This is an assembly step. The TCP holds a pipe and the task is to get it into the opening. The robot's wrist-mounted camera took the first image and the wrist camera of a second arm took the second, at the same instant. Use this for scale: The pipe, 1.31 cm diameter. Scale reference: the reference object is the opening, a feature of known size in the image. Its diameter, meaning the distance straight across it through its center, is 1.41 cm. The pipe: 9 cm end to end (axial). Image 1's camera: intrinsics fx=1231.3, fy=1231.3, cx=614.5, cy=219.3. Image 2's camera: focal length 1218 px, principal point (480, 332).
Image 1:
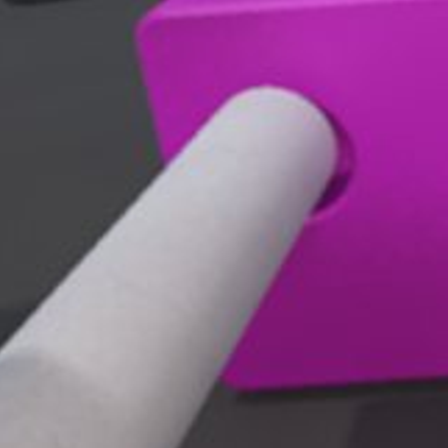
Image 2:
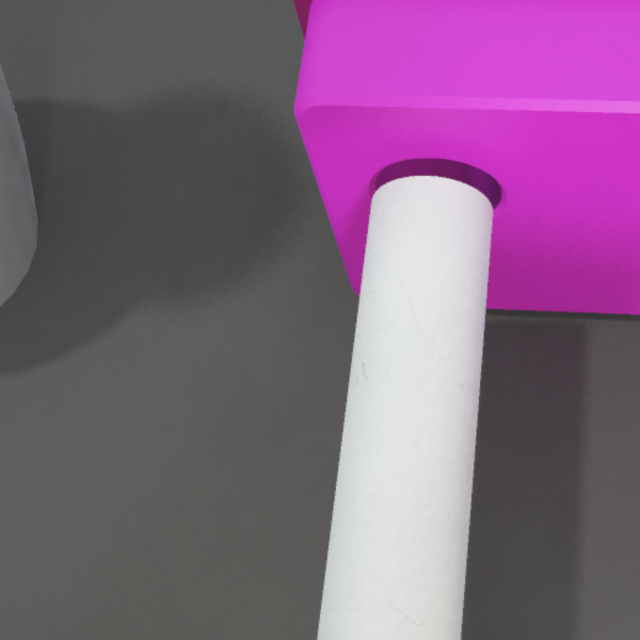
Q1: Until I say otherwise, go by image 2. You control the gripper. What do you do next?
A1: Move the pipe 2.7 mm away from the viewer. Then push it straight in.
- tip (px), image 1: (273, 147)
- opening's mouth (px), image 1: (286, 161)
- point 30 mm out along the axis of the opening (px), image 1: (203, 283)
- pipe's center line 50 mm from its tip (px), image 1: (92, 399)
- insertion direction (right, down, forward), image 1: [-0.01, -0.40, 0.92]
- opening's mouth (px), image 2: (437, 196)
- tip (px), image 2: (432, 208)
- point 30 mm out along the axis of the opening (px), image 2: (412, 452)
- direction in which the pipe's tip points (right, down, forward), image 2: [0.07, -0.91, 0.42]
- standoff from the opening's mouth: 3.3 mm
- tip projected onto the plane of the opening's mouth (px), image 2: (435, 183)
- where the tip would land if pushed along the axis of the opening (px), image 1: (281, 137)
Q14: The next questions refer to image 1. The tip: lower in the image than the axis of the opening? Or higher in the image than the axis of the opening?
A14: higher
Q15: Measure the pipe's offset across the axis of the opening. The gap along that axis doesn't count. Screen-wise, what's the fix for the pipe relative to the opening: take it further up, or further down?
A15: Take it further down on the screen.
